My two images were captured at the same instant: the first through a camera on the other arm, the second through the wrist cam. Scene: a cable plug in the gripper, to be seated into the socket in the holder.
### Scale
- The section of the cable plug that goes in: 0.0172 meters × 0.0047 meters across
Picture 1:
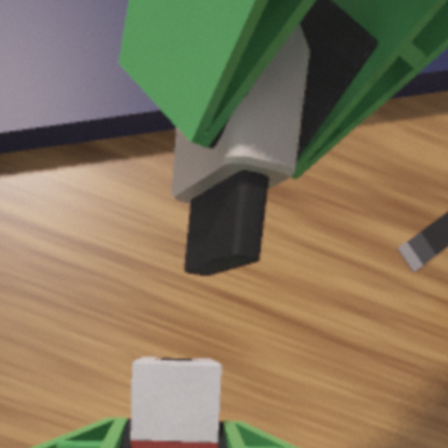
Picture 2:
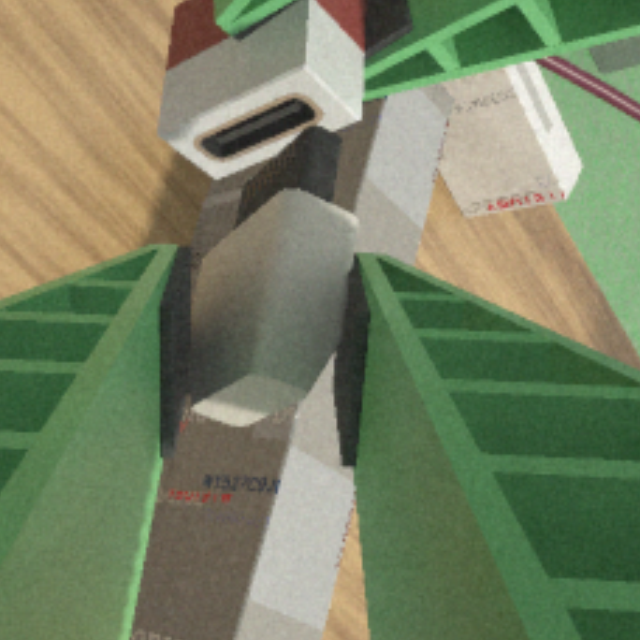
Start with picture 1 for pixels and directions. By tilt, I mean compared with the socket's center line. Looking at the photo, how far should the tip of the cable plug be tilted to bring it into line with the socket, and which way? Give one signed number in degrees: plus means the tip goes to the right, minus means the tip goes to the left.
3°
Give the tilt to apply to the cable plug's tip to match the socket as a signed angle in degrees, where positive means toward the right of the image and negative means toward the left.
+3°
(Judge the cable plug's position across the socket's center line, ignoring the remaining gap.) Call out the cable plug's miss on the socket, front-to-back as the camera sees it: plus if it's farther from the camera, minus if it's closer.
-10.5 mm
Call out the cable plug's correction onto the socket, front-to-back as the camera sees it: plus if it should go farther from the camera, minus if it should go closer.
+10.5 mm
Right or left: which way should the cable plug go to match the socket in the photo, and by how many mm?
Left, 5.8 mm
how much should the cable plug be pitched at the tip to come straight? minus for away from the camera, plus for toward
-4°
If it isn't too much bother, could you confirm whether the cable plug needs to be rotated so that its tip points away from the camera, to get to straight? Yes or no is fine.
Yes
